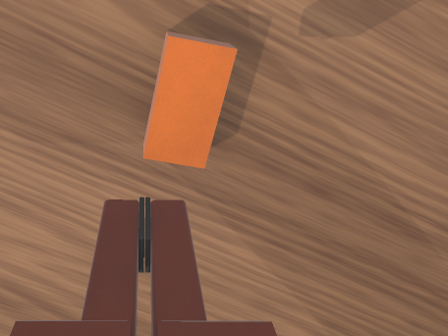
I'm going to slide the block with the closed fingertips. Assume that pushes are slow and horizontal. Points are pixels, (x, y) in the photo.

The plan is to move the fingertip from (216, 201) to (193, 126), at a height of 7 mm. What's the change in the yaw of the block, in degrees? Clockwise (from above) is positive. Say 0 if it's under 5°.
0
